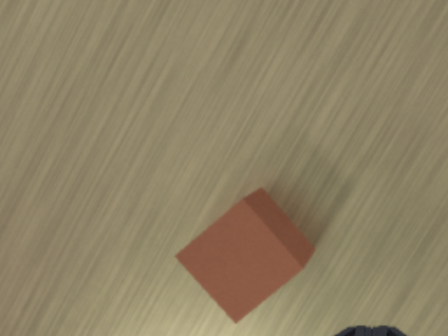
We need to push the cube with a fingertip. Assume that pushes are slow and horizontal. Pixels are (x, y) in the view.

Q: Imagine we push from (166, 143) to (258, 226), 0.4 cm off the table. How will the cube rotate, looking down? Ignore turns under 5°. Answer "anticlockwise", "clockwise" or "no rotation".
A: clockwise
